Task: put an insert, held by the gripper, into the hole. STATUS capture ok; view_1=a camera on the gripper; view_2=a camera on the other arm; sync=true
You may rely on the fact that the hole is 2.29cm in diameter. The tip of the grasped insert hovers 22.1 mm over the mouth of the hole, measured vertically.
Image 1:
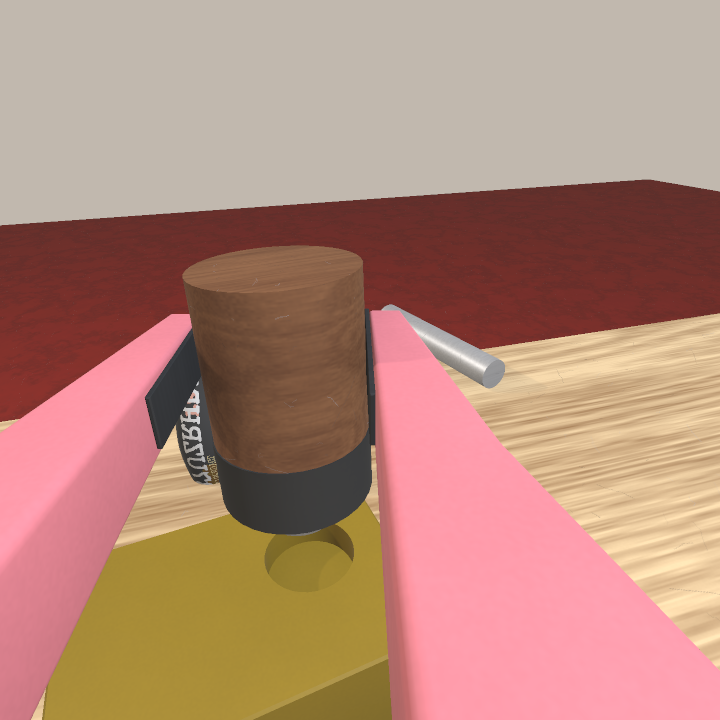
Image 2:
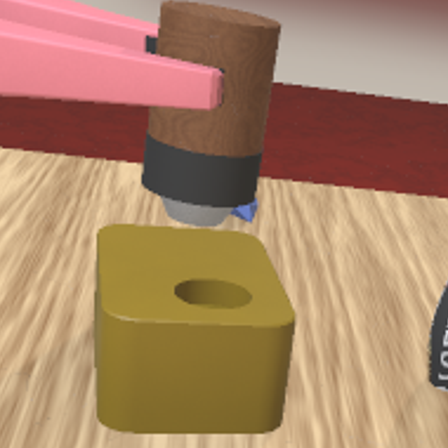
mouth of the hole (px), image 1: [309, 552]
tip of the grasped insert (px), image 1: [301, 509]
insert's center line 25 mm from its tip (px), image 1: [290, 413]
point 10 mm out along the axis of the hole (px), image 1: [307, 524]
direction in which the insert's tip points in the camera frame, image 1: [0.04, 0.91, 0.41]
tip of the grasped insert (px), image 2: [195, 217]
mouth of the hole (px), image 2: [213, 293]
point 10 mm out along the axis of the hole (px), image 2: [216, 261]
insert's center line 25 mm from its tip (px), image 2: [206, 129]
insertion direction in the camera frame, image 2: [-0.14, 0.89, 0.43]
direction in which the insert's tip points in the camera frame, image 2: [-0.18, 0.89, 0.42]
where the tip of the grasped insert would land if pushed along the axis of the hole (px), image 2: [189, 289]
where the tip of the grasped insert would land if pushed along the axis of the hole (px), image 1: [307, 577]
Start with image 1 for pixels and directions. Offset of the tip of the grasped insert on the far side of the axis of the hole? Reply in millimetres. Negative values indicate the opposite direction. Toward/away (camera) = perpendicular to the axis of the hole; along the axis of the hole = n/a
-7.2
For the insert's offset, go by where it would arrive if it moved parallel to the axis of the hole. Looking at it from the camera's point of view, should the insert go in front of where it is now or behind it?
behind
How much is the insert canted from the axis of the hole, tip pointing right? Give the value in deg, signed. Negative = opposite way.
+0.8
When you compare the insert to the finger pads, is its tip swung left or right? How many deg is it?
1.5° right
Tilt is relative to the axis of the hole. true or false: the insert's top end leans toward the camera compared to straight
false
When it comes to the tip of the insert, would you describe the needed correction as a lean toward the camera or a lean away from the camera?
Away
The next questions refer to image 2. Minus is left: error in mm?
-7.1 mm
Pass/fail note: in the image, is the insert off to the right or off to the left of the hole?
Off to the left
